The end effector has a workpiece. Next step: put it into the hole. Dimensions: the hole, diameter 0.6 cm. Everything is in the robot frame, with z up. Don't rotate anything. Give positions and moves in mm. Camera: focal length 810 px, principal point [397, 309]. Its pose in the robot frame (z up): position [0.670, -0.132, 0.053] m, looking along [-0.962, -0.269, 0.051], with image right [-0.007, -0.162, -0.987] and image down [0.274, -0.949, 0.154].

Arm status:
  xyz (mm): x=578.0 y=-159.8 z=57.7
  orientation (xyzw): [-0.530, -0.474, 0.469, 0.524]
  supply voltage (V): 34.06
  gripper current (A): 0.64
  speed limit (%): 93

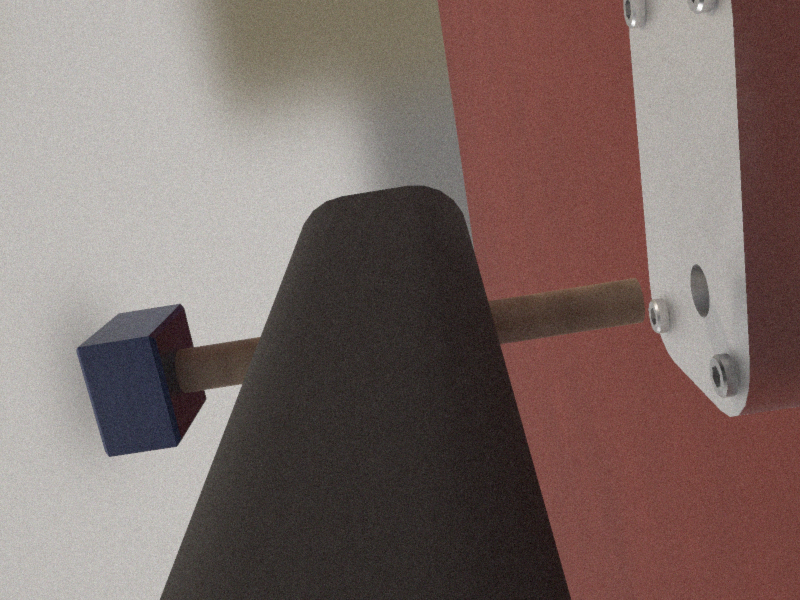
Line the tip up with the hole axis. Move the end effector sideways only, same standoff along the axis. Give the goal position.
x=578.0 y=-159.8 z=57.7
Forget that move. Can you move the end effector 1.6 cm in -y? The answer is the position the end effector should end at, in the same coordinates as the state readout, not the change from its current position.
x=578.0 y=-175.8 z=57.7
